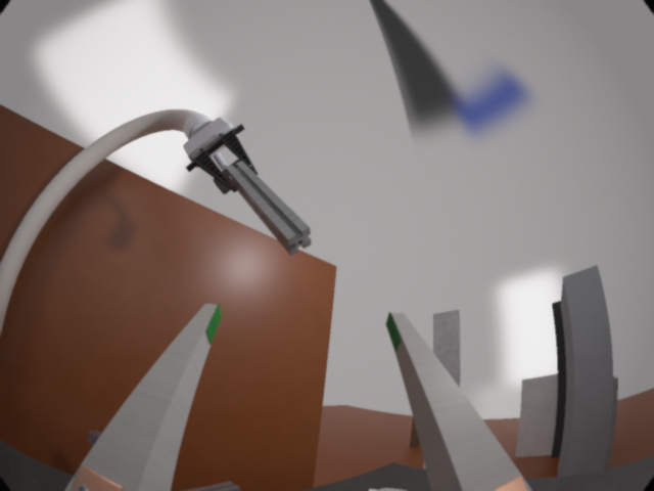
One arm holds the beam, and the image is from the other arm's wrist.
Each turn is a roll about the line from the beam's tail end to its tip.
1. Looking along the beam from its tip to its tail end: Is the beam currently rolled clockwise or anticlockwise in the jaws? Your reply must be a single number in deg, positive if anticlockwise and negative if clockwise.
-18
